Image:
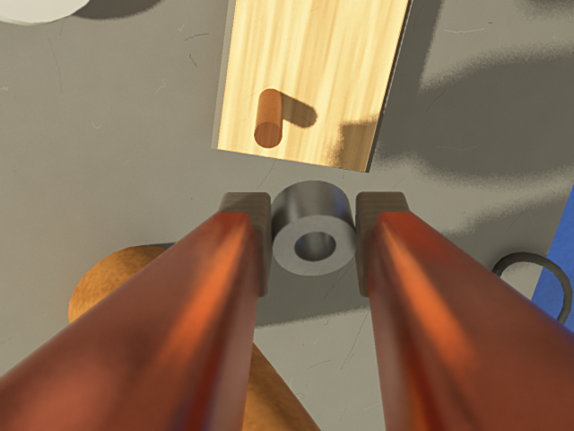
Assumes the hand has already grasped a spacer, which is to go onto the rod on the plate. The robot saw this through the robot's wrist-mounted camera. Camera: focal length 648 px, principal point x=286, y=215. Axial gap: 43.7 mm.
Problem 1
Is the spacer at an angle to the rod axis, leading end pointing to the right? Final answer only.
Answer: no
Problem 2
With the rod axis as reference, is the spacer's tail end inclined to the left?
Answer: no
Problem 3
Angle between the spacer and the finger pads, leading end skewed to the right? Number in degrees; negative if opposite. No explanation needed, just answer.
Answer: -6
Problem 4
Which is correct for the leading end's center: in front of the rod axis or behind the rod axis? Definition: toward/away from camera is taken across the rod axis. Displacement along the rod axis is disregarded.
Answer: in front
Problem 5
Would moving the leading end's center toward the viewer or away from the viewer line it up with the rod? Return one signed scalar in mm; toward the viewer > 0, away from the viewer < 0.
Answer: -1.3
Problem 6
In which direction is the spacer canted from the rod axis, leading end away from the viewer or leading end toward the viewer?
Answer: toward
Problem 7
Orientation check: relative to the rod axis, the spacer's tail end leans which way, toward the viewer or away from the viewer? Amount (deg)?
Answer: away, 13°
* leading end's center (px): x=309, y=210
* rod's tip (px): x=268, y=135
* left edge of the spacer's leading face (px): x=269, y=212
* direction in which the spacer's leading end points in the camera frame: [-0.07, -0.67, 0.74]
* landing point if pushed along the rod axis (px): x=305, y=131
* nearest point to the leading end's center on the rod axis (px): x=262, y=215
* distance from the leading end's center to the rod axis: 10.0 mm
